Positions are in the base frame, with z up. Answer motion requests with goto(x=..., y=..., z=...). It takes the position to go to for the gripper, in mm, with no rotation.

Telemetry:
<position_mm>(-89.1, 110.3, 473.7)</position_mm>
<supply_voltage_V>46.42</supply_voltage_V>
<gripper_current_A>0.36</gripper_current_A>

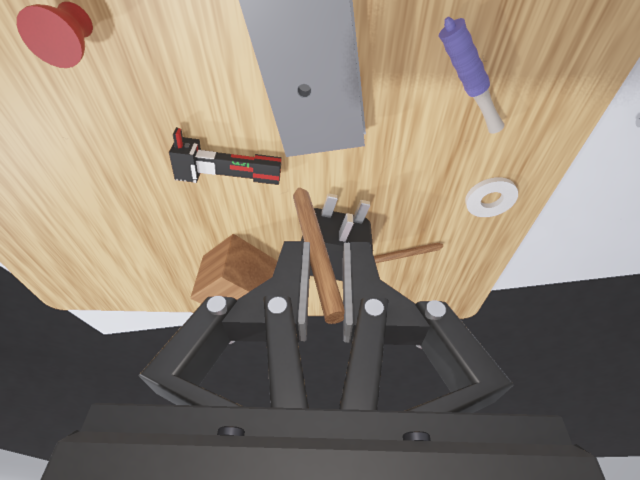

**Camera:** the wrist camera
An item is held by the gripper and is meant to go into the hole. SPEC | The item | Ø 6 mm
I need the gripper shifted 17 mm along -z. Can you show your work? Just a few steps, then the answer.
Now at (-89.1, 110.3, 473.7)
Move by (0.0, 0.0, -17.0)
x: -89.1 + 0.0 = -89.1
y: 110.3 + 0.0 = 110.3
z: 473.7 - 17.0 = 456.7
Answer: goto(x=-89.1, y=110.3, z=456.7)
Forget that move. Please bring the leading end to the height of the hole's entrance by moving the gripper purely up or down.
goto(x=-89.1, y=110.3, z=410.8)
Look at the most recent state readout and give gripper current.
0.36 A
